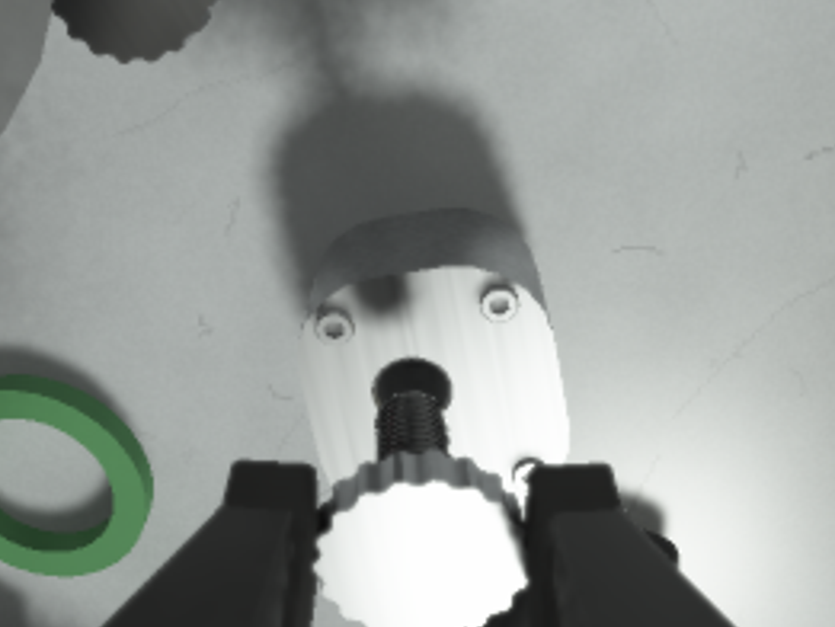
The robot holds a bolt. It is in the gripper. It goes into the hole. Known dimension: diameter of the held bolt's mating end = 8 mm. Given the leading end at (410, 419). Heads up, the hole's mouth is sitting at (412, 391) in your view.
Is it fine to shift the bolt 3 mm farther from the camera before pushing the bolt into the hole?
No. Tilt the bolt's tail end 3° left, pivoting on its leading end. Then make that move, and guide it straight in.
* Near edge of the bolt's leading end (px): (411, 390)
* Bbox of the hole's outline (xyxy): [376, 361, 448, 421]
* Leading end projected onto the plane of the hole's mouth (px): (412, 370)
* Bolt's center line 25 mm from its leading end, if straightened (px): (407, 546)
